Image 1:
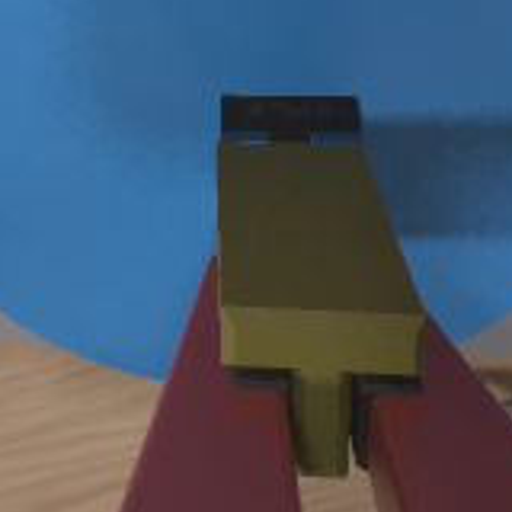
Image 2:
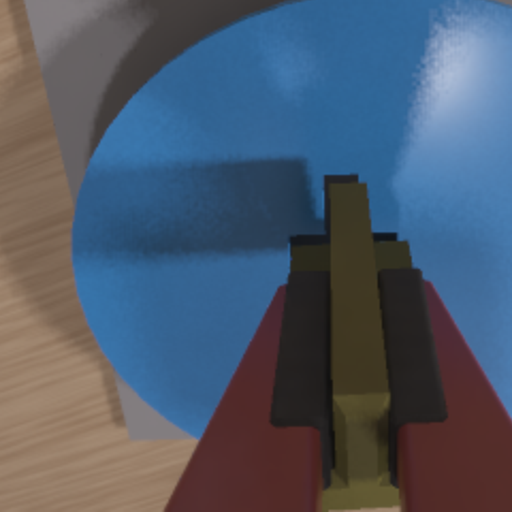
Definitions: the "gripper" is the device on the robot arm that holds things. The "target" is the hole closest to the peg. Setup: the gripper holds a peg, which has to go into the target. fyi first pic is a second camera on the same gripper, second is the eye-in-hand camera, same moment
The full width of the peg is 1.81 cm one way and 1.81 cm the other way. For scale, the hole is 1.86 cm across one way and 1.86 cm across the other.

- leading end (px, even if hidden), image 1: (285, 201)
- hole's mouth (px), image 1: (291, 157)
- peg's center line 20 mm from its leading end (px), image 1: (305, 312)
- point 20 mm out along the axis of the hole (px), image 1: (316, 263)
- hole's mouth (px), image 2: (342, 221)
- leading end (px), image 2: (349, 224)
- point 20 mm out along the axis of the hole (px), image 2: (341, 330)
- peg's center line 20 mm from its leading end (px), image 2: (356, 349)
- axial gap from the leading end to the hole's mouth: 4.6 mm
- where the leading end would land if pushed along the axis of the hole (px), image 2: (349, 204)
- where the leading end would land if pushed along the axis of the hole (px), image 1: (281, 179)
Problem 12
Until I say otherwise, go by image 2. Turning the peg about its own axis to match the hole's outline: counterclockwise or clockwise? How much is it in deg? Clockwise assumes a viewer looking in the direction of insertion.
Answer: 0 degrees
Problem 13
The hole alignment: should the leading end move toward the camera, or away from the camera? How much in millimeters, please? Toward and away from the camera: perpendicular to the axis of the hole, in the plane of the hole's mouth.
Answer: 3.5 mm away
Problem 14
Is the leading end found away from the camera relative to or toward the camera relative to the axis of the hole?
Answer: toward
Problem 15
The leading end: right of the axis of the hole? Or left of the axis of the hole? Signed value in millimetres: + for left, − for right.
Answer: -1.2
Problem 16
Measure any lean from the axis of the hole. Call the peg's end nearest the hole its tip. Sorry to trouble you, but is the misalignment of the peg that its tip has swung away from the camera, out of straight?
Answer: No
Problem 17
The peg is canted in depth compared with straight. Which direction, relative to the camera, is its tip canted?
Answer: Toward the camera
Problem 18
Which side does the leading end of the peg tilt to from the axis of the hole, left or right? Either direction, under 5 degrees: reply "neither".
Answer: neither
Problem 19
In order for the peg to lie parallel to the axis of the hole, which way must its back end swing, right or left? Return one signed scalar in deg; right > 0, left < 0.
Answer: -2
